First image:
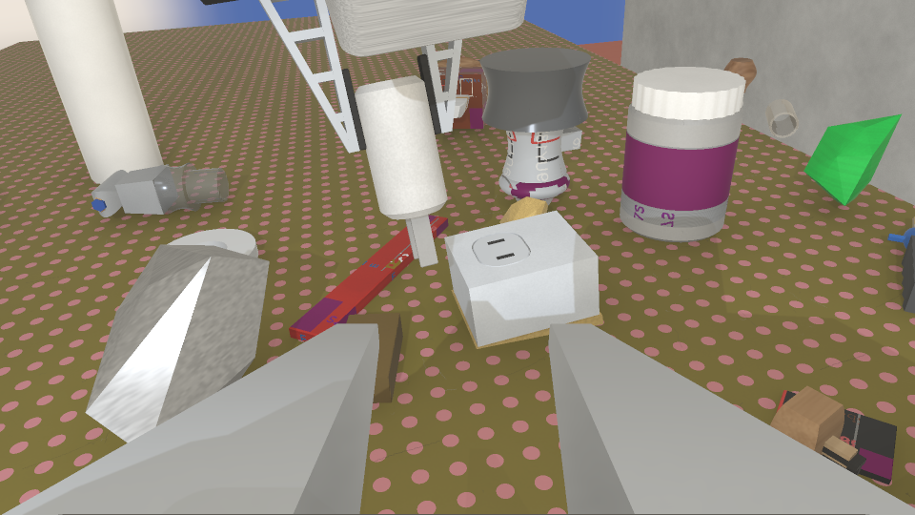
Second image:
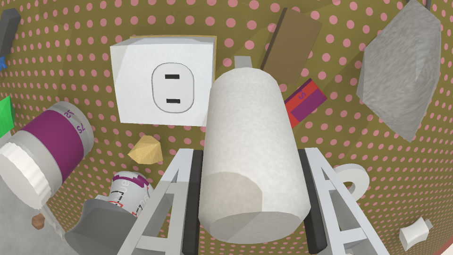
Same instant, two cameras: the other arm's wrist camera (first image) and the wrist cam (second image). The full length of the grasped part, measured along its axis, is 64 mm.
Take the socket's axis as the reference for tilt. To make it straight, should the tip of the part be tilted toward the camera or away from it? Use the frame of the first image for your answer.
The tip should be tilted 14.5° away from the camera.
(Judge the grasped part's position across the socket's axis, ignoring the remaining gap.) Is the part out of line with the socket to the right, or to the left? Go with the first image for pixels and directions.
left
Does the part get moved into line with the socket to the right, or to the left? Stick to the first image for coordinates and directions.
right
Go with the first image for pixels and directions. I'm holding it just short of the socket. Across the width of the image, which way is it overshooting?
To the left.
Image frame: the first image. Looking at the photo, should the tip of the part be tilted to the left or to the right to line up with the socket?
To the left.
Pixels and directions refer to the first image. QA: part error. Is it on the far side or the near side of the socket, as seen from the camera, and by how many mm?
Near side, 18.4 mm
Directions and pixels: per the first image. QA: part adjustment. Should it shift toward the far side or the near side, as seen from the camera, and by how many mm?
Far side, 18.4 mm
